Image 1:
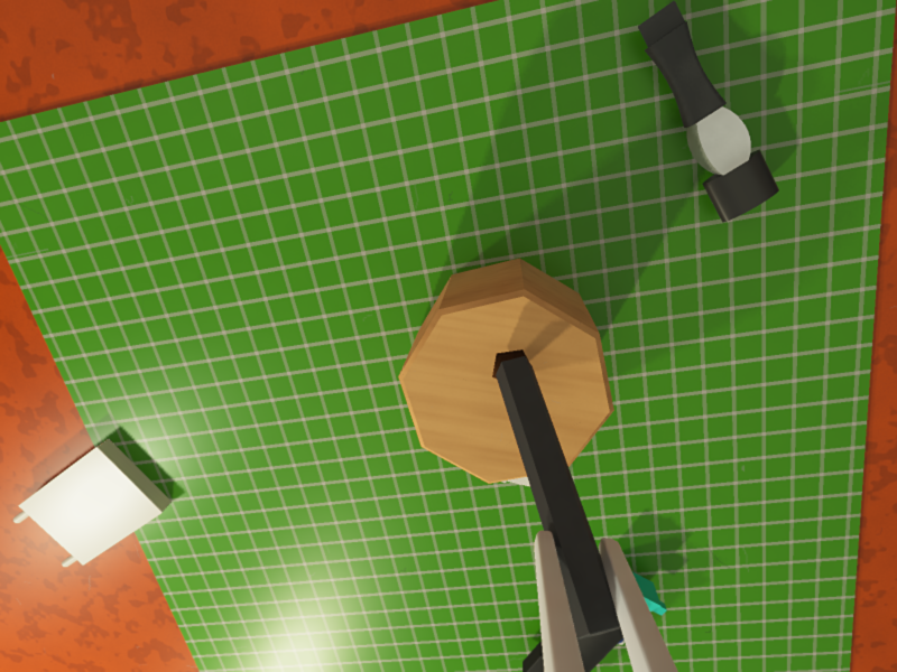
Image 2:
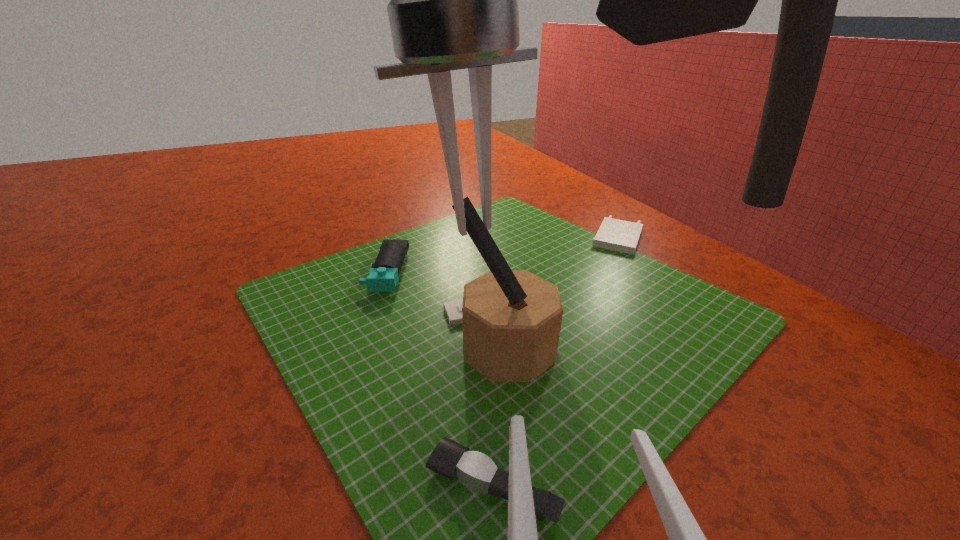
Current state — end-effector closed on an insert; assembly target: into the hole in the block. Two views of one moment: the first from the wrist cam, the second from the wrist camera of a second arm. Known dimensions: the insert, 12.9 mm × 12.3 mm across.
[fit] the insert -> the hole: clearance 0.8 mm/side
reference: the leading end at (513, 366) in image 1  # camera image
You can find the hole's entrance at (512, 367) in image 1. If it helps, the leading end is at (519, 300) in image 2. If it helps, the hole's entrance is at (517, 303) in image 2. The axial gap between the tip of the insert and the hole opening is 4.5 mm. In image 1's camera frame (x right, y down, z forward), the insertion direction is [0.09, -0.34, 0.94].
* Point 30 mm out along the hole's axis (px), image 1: (513, 408)

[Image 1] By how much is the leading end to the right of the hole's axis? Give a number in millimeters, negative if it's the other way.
0

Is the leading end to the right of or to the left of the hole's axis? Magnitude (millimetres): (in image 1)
0 mm
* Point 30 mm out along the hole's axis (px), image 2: (519, 268)

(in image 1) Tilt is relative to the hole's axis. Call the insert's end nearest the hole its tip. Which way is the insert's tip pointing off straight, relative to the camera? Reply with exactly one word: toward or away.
toward

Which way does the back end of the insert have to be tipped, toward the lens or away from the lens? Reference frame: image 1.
Toward the lens
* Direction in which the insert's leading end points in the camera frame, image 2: [0.51, 0.85, 0.12]

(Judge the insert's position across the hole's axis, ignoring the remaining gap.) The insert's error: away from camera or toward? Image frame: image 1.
Toward the camera.

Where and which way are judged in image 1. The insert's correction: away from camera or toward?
Away from the camera.
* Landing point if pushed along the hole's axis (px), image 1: (513, 361)
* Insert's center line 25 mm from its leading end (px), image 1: (535, 432)

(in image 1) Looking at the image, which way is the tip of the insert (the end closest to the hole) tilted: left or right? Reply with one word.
left

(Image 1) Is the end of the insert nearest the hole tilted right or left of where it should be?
left
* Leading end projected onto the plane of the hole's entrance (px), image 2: (519, 305)

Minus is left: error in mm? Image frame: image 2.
1 mm

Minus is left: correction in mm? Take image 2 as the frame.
-1 mm

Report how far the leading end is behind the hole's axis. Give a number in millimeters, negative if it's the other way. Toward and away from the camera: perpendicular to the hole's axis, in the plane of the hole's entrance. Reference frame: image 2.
-2

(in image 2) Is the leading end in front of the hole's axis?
Yes
